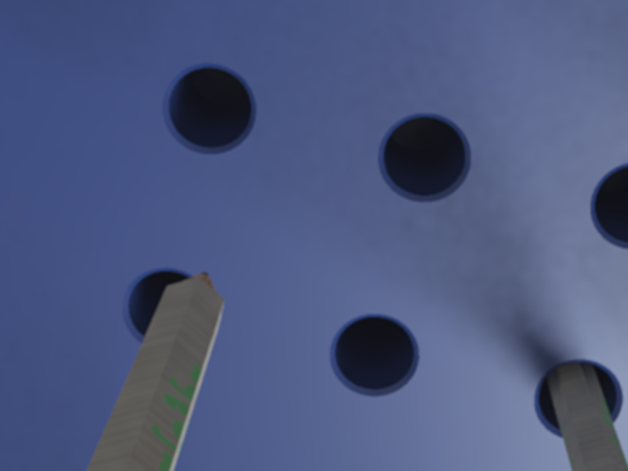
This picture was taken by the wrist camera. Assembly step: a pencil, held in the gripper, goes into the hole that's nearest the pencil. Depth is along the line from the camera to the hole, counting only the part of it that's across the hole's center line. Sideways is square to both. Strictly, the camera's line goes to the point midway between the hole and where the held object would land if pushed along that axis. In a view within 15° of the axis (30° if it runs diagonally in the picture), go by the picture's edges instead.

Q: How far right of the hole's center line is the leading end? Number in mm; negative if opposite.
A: 8.5
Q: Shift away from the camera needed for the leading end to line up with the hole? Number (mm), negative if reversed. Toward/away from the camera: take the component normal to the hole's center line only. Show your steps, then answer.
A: Leading end at (204, 274), hole at (209, 109)
Gap along the axis ≈ 44.1 mm
Pushed straight in, it lands at (237, 177)
Its miss has a component of 52.9 px away from the camera
Scale that way ≈ 5.87 px/mm
Offset = 52.9 / 5.87 = 9.0 mm
Final answer: -9.0
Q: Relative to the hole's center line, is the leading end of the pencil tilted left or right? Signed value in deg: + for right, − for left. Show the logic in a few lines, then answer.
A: Leading end at (204, 274)
30 mm back along its center line: (167, 375)
If it were straight, that would be at (172, 372)
The difference has a component of 3.0 px left
At about 8.94 px/mm, that's 3.0 / 8.94 = 0.3 mm
Its tail end leans asin(0.3 / 30) = 1° that way, so its leading end points right
Final answer: 1
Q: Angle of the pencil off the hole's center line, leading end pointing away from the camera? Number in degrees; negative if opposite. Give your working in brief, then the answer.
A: If it were straight, the pencil would be seen about 22° from end-on
It's seen about 23° from end-on
Its tail end leans 23 - 22 = 1° away from the camera, so its leading end points towards the camera
Final answer: -1
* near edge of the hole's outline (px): (224, 71)
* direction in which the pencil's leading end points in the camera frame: [0.02, -0.27, 0.96]
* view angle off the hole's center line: 16°
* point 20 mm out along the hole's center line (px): (193, 142)
